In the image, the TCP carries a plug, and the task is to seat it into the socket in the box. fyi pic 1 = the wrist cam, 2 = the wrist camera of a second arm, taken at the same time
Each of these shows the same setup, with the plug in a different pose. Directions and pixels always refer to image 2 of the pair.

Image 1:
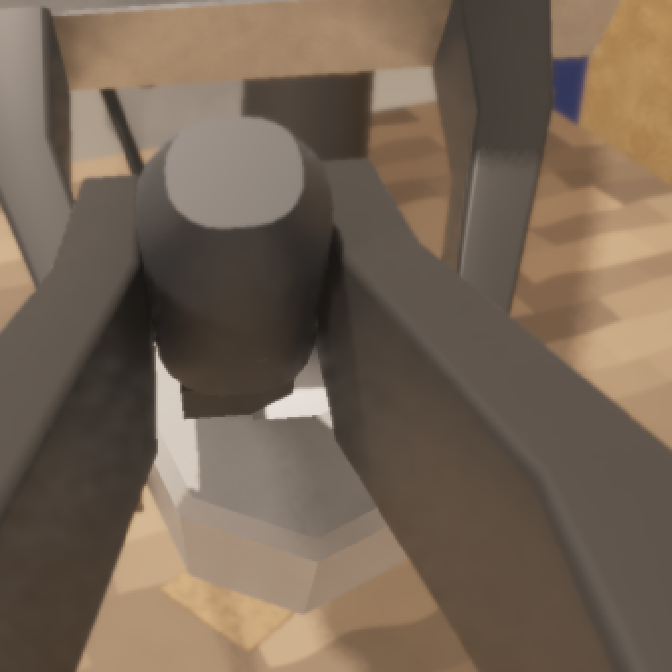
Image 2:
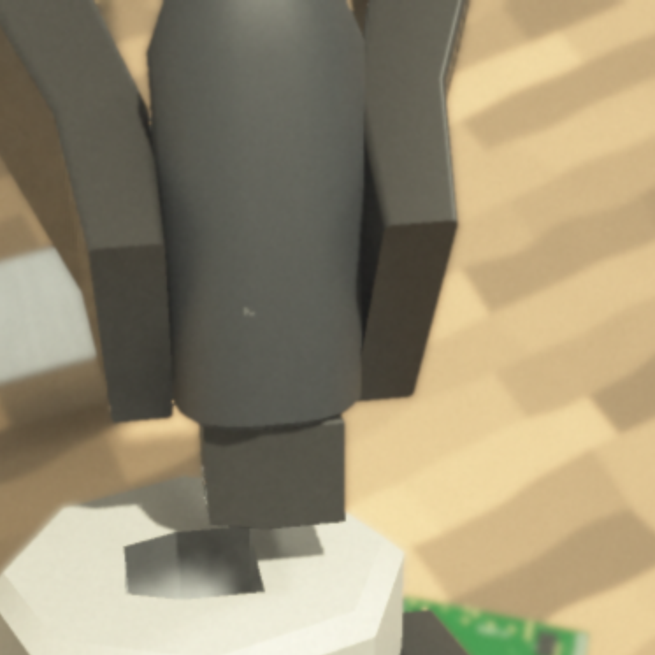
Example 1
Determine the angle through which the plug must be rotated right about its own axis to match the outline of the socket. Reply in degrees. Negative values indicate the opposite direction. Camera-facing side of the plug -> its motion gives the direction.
0

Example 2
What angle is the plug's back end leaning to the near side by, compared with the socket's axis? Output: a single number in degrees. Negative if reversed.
0

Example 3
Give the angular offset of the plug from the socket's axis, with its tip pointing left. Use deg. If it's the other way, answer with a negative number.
0

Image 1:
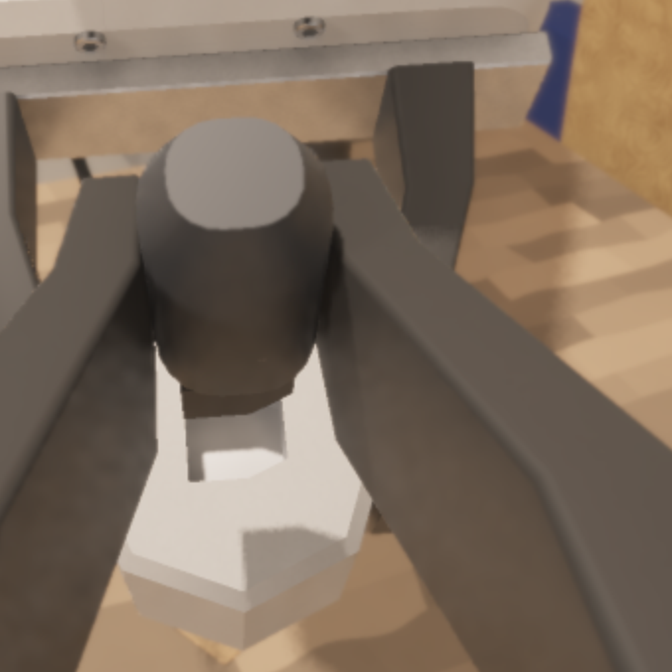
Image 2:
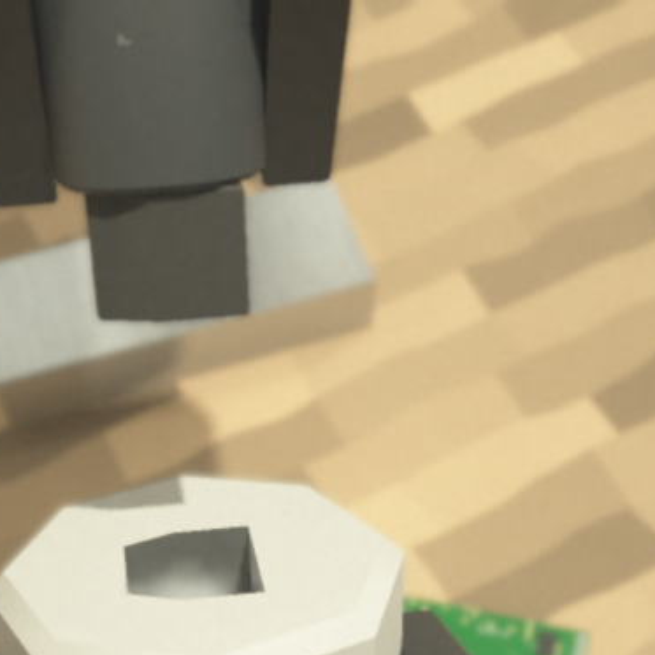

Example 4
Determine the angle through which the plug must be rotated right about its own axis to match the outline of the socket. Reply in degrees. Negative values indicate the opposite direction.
0

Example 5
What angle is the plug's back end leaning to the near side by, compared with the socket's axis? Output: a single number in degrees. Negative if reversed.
0

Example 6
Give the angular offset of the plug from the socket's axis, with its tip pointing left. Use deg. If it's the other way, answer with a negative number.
0

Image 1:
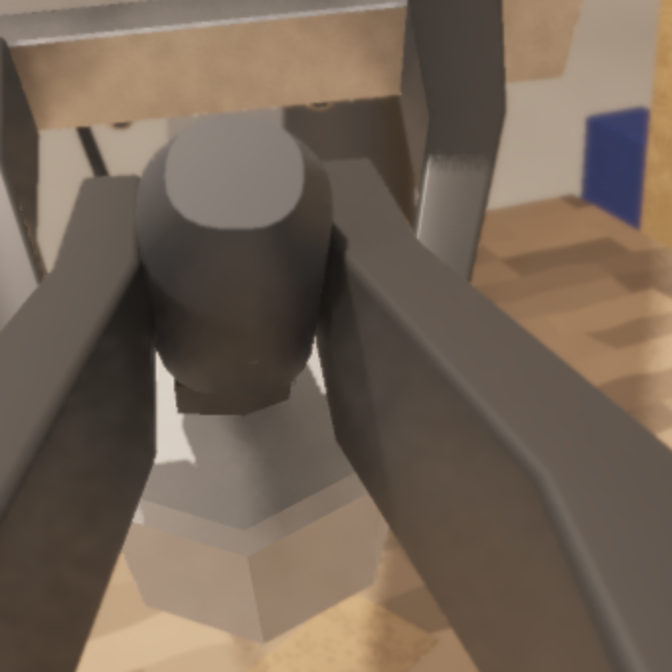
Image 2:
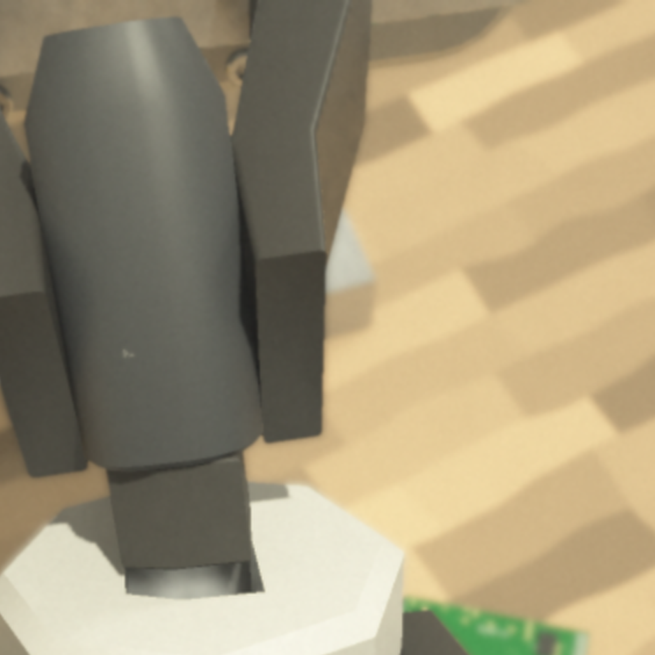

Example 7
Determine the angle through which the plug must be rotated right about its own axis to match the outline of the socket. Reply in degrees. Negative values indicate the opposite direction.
6

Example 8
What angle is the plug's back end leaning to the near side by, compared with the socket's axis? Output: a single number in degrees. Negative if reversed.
-7

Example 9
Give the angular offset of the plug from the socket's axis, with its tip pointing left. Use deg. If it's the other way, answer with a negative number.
-4

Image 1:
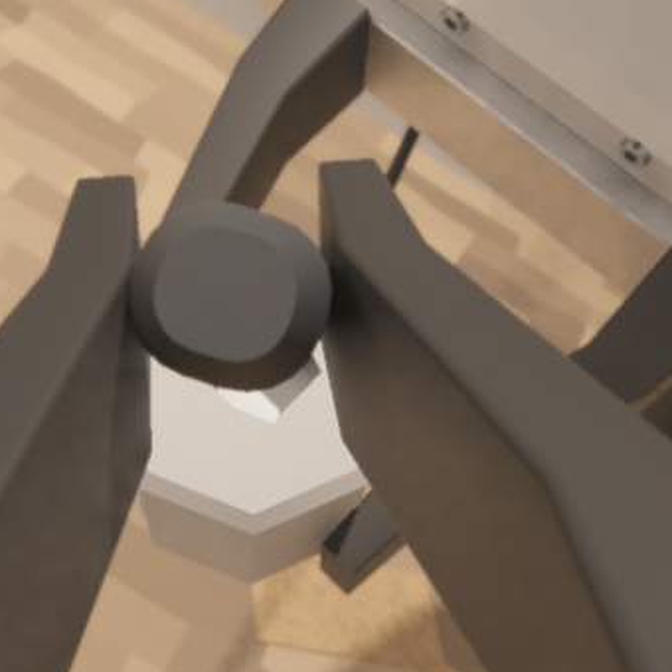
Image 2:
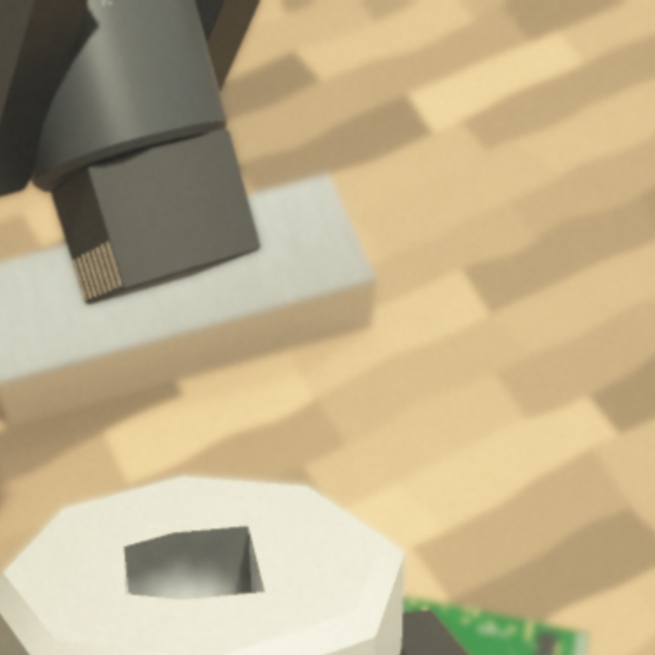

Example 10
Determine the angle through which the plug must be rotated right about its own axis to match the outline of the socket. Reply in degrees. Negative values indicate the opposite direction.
-26

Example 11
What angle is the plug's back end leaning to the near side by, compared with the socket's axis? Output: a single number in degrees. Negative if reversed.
-17

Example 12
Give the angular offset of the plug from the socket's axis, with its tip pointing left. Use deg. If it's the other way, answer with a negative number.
-12
